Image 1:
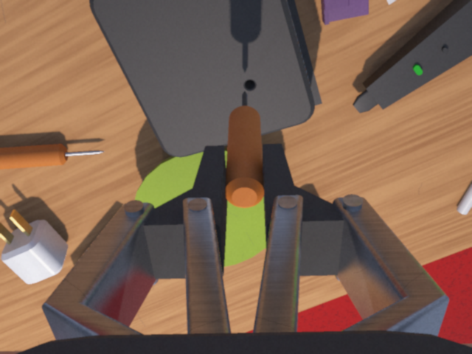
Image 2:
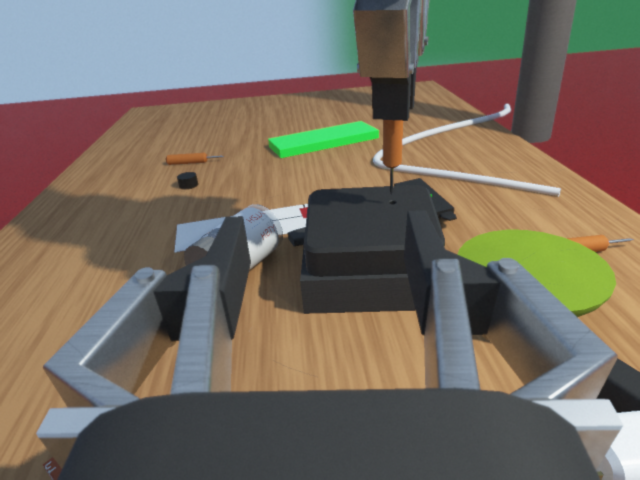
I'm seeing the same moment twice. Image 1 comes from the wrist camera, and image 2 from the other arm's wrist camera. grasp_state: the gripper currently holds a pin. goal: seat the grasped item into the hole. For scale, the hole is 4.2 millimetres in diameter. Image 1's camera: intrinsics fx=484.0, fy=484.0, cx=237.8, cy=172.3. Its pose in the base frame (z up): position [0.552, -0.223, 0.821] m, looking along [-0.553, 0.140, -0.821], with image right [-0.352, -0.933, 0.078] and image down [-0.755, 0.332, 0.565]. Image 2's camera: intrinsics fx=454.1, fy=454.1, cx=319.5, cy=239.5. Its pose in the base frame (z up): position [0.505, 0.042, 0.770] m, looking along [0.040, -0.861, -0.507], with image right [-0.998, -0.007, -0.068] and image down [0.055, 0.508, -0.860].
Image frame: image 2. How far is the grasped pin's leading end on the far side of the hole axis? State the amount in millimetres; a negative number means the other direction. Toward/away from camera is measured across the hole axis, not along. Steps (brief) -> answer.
Image 2: tip at [391, 194], hole at [392, 202]
Image 1: tip at [244, 91], hole at [249, 85]
Let g be the gap along the axis, d the offset away from image 2's camera, and s the offset to the right in image 2
s ≈ -0.9 mm
In image 2 it looks 4.4 mm out along the axis: 0.85 g + 0.52 d = 4.4
In image 1 it looks -2.1 mm across the axis (right is positive): 0.98 d + 0.19 s = -2.1
Solving: g = 6.4 mm, d = -2.0 mm
Final answer: -2.0
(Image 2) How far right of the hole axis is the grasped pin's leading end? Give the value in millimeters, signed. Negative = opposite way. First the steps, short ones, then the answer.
Tip at [391, 194], hole at [392, 202]
Gap along the axis ≈ 6.4 mm
Pushed straight in, it lands at [391, 203]
Its miss has a component of 1.6 px left
Scale that way ≈ 1.64 px/mm
Offset = 1.6 / 1.64 = 1.0 mm
Final answer: -1.0
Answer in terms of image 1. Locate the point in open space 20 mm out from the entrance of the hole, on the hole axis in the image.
[250, 109]
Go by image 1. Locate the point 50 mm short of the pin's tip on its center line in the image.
[244, 167]
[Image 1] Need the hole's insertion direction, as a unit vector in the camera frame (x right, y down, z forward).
[0.01, -0.59, 0.81]
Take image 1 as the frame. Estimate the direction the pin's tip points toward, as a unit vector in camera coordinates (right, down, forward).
[0.01, -0.59, 0.81]
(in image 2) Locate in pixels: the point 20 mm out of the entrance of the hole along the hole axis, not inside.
[393, 173]
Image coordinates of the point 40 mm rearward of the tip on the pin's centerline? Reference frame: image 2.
[392, 132]
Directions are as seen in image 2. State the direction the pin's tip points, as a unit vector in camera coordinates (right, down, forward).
[0.07, 0.81, 0.59]
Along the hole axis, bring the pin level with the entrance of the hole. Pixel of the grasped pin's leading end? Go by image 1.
[244, 83]
